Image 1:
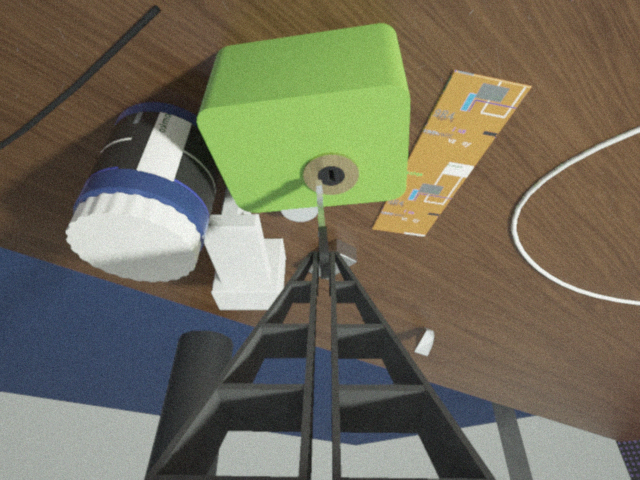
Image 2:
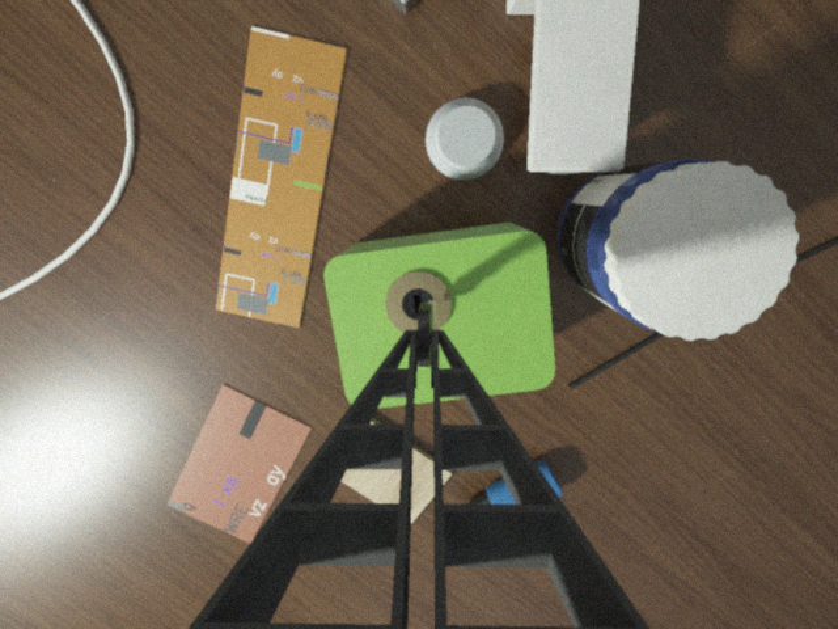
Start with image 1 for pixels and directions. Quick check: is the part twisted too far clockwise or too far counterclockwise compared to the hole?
clockwise
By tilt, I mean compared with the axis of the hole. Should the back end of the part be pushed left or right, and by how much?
Left, 3°
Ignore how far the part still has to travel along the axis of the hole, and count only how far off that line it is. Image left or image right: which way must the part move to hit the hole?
Image right
